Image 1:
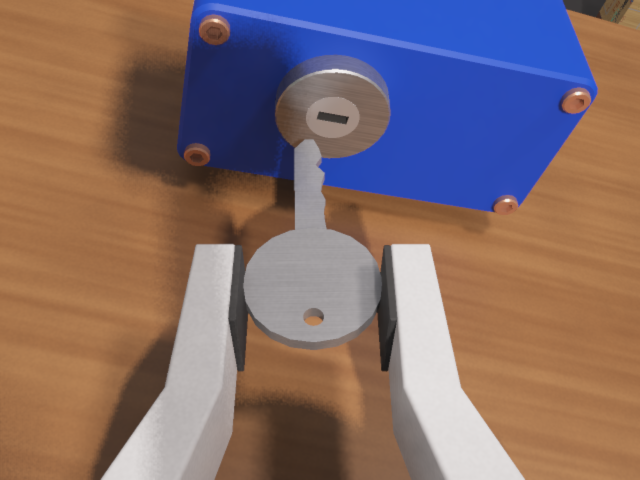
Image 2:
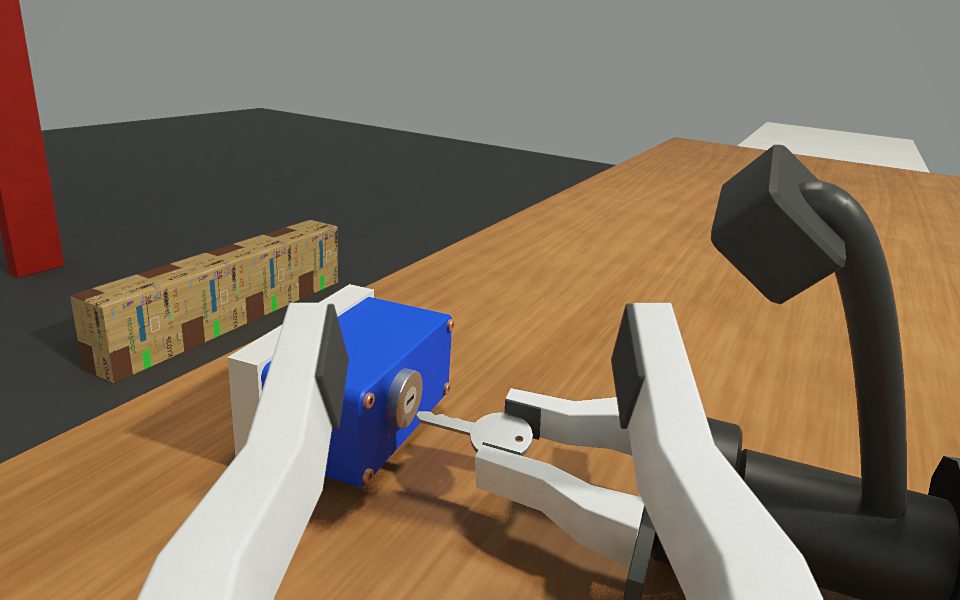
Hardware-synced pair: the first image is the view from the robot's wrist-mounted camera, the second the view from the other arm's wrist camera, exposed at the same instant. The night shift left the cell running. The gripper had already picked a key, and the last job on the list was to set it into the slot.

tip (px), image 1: [309, 142]
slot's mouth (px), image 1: [332, 117]
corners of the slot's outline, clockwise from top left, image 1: [318, 111], [349, 116], [346, 124], [316, 119]
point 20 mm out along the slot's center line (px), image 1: [334, 178]
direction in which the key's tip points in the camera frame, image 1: [-0.02, -0.78, 0.62]
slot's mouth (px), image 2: [410, 399]
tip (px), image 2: [417, 414]
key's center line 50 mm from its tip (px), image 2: [520, 441]
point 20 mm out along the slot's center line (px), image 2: [449, 410]
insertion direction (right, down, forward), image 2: [-0.93, -0.20, 0.31]
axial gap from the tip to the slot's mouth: 6 mm
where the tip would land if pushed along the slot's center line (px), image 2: [405, 411]
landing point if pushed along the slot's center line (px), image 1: [309, 124]
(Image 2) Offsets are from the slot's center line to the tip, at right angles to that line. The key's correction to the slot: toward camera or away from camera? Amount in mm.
Away from camera, 2 mm.
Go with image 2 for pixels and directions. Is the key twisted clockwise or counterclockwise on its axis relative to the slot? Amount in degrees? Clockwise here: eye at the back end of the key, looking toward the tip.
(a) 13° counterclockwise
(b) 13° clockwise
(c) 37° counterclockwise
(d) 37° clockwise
a
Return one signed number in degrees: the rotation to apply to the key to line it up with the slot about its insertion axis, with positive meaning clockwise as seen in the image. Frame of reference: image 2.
13
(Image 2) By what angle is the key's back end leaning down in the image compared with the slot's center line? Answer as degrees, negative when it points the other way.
-1
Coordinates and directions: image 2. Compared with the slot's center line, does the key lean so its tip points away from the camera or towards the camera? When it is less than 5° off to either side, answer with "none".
none
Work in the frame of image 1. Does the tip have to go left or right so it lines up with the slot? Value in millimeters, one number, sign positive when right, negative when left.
6
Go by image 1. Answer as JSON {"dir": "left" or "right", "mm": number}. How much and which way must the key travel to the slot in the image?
{"dir": "right", "mm": 6}
